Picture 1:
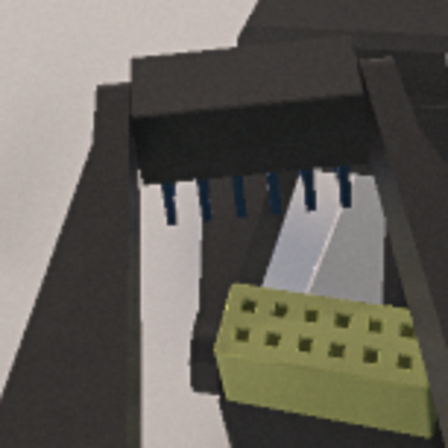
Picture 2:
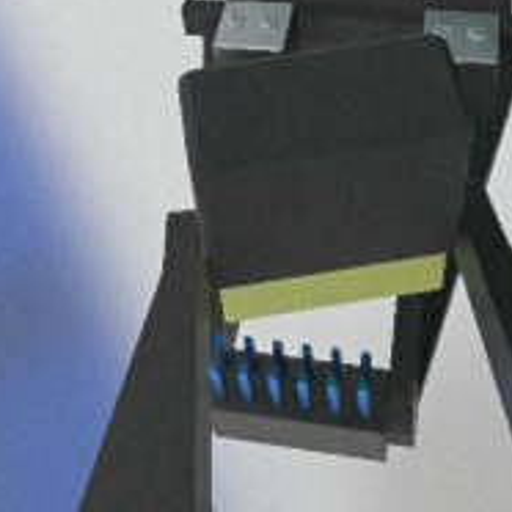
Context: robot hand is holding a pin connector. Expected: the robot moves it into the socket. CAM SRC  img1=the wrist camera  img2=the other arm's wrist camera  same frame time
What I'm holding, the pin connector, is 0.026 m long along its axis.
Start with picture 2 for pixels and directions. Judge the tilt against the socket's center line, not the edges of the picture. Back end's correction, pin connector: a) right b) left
b
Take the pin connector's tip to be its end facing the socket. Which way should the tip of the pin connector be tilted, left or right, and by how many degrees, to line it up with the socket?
Right, 3.9 degrees
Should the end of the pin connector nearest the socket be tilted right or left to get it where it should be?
right
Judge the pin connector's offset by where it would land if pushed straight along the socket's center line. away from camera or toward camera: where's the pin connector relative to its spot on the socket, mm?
toward camera, 2.3 mm
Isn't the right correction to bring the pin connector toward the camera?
No
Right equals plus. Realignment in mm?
6.7 mm
